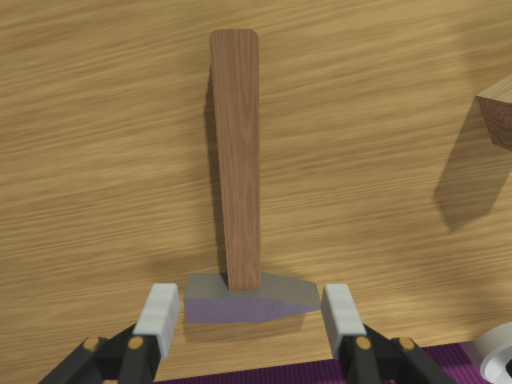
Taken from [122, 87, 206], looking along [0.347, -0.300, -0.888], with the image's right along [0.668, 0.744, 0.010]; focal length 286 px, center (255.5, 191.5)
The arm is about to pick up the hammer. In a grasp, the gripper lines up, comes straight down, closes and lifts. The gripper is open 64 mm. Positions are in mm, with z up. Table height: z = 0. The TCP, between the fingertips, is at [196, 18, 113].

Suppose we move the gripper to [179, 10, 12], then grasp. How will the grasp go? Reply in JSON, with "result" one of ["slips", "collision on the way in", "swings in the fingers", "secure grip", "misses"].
{"result": "swings in the fingers"}
